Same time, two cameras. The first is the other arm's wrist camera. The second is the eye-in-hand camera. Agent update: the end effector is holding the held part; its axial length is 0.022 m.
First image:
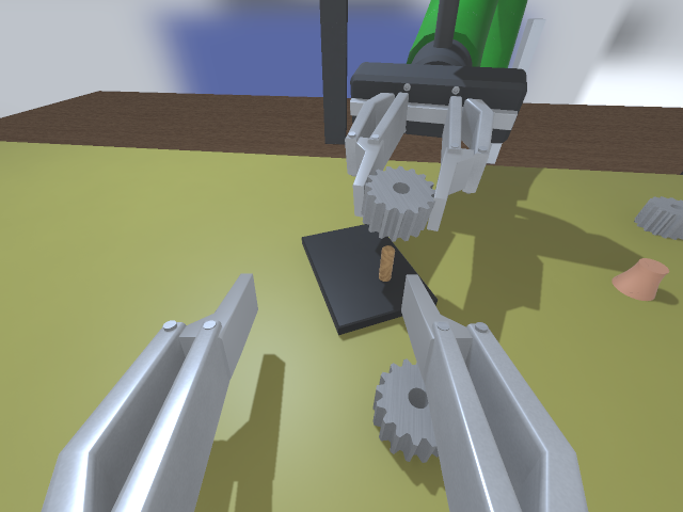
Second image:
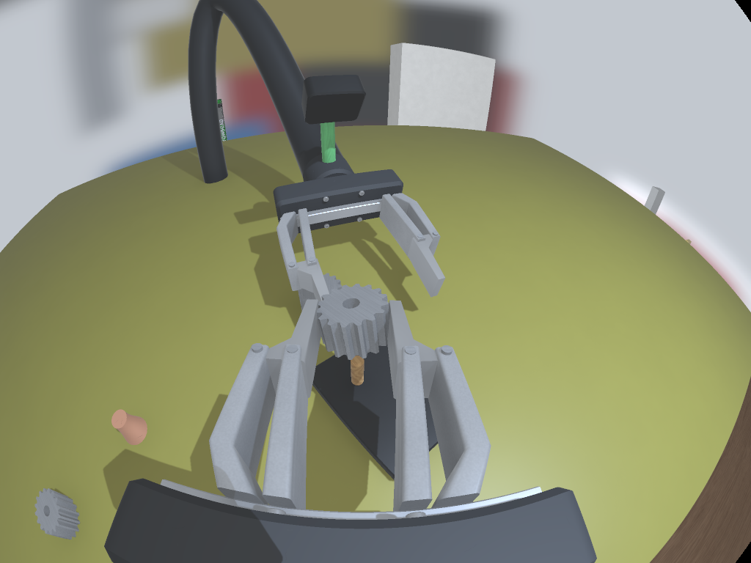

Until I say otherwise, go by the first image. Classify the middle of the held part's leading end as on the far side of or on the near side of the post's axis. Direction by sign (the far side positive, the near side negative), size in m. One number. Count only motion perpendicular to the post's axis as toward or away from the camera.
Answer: -0.001

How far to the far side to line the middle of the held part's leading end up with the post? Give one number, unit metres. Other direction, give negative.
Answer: 0.001

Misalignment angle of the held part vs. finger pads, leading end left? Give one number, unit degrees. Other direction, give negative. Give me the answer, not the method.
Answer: 7.3

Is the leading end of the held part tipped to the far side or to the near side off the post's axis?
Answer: Far side

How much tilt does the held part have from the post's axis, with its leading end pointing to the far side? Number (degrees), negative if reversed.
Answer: 12.1

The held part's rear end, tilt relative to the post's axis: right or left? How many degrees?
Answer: Right, 5.6°
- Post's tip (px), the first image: [388, 248]
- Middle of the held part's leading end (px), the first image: [393, 216]
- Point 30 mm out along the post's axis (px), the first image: [394, 207]
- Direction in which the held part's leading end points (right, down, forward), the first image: [-0.05, 0.59, 0.80]
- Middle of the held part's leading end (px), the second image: [356, 335]
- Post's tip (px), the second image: [357, 359]
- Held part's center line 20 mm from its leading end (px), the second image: [351, 305]
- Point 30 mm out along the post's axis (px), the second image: [357, 329]
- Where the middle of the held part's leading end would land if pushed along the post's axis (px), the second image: [356, 358]
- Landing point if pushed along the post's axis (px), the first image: [388, 249]

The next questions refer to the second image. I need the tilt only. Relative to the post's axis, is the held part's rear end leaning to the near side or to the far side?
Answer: Far side

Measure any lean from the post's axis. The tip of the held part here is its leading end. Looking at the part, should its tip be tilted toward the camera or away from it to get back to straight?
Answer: away

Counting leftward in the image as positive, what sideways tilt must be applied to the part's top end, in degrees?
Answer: -6.9°

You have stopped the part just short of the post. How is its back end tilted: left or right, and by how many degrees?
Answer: Left, 6.9°

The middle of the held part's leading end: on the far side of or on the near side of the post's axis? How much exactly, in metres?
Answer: Far side, 0.001 m
